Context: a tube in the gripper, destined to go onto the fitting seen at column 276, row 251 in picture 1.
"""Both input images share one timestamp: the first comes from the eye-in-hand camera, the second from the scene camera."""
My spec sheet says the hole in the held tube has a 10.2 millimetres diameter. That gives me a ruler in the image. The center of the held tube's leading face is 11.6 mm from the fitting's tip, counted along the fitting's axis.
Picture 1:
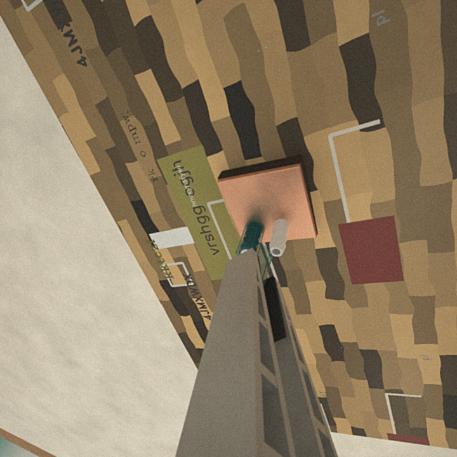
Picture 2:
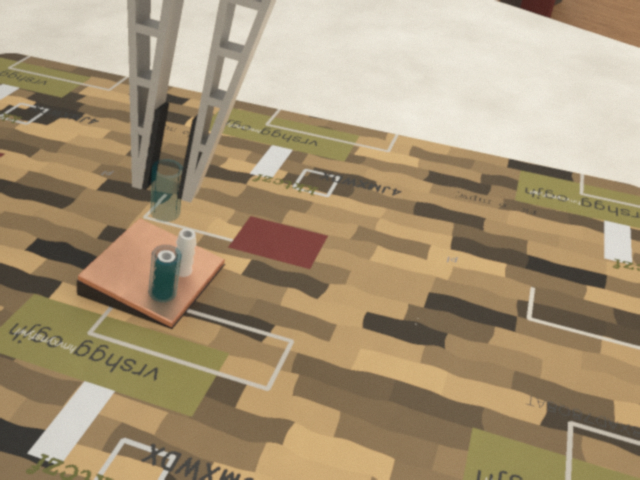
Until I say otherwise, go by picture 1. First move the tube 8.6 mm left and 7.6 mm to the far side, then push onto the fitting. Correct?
No. That move goes the wrong way. Shift the tube 8.6 mm right and 7.6 mm to the far side. Then push it straight on.

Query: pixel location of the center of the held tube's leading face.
[260, 253]

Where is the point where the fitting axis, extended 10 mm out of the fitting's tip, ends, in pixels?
[273, 264]

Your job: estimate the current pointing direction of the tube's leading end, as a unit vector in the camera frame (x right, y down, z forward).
[0.29, -0.62, 0.73]

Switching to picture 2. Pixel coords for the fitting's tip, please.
[187, 234]

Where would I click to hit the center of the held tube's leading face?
[165, 212]

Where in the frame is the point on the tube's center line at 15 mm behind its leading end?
[166, 187]

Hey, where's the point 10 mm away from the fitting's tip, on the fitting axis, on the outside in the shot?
[189, 218]

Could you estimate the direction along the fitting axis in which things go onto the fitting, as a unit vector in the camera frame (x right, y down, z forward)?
[-0.23, 0.71, 0.66]

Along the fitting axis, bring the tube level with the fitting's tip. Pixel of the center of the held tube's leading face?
[163, 230]

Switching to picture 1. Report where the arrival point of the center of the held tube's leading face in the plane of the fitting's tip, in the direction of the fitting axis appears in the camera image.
[263, 239]

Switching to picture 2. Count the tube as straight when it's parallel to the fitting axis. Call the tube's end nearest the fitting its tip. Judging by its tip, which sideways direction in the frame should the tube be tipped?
Left

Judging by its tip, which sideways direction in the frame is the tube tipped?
Right
